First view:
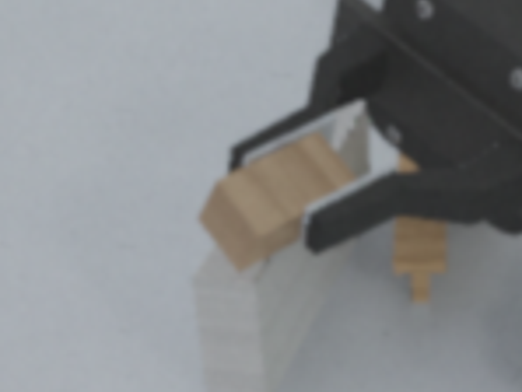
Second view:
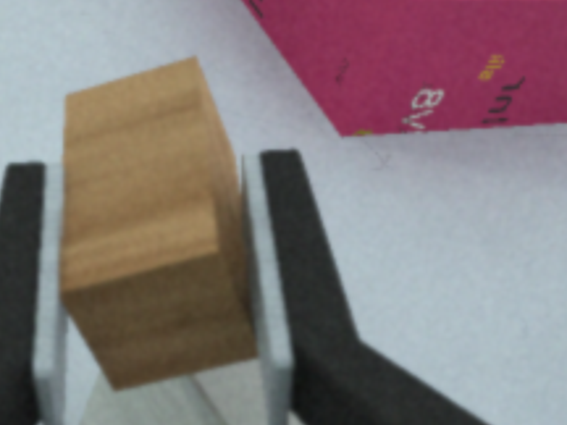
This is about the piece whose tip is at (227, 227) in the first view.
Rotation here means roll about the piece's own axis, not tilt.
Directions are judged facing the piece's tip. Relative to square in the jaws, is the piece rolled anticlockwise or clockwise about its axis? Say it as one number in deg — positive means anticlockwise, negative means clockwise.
-17

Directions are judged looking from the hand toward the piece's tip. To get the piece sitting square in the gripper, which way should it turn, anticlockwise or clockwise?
Clockwise

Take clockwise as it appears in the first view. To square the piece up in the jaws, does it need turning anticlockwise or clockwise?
Anticlockwise

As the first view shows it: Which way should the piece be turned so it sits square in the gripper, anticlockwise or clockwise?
Anticlockwise
